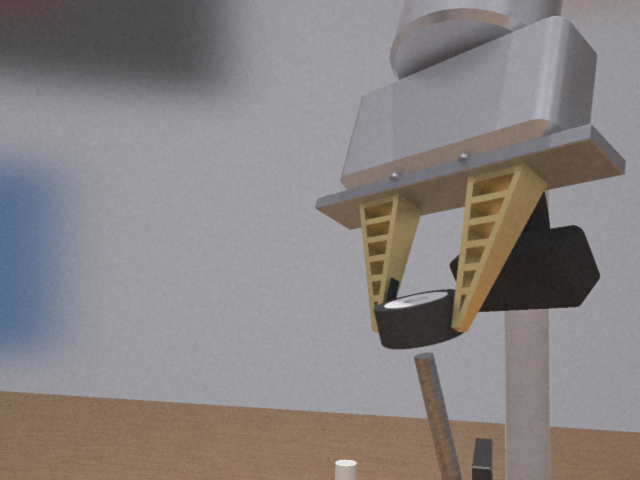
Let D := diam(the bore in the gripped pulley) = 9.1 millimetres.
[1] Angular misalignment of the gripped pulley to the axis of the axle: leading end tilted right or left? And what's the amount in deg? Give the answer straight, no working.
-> 0°
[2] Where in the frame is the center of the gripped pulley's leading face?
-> x=424, y=337
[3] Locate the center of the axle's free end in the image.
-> x=423, y=355
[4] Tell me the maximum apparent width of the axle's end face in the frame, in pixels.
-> 20 px
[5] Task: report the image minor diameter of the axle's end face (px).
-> 5 px
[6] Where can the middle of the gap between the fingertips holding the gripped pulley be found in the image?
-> x=416, y=330
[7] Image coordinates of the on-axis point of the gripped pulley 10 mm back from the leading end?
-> x=418, y=310
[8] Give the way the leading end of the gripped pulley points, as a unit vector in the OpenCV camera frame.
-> [0.22, 0.97, 0.03]
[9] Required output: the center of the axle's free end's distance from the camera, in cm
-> 24.2 cm
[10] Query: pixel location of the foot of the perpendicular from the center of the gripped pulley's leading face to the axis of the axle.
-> x=419, y=337
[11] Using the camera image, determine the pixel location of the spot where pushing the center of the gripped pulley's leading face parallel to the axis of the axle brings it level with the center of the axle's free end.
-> x=428, y=355
